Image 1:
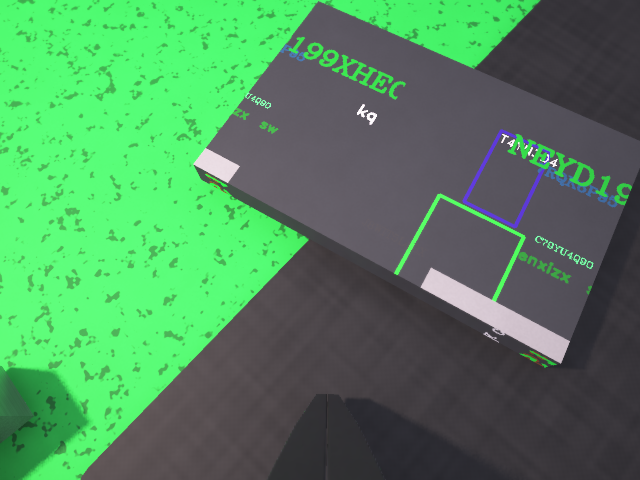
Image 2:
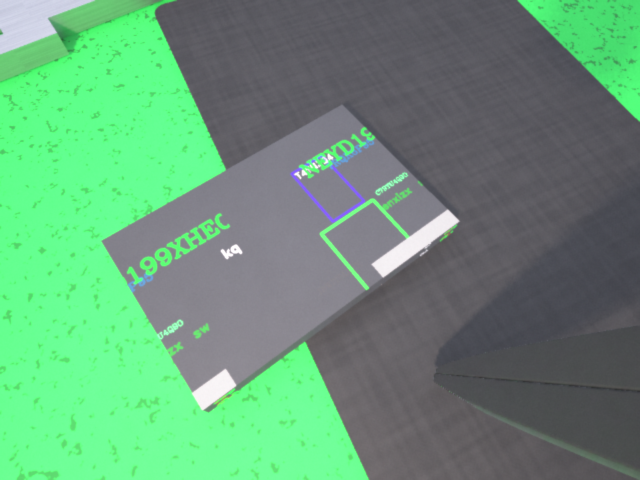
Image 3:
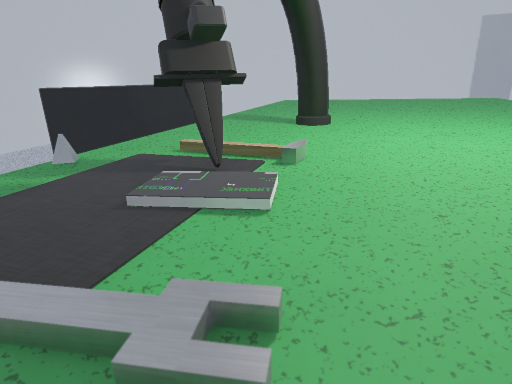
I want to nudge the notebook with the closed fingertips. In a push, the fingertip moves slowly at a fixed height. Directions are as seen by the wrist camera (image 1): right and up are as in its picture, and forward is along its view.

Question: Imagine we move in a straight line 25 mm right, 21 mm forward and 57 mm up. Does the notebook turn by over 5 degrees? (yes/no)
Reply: no
